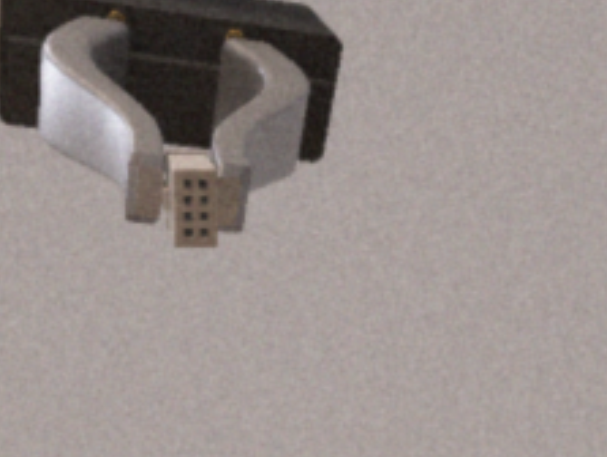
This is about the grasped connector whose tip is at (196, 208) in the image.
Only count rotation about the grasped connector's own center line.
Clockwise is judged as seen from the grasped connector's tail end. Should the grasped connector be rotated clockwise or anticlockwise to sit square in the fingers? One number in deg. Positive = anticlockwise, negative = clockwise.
7
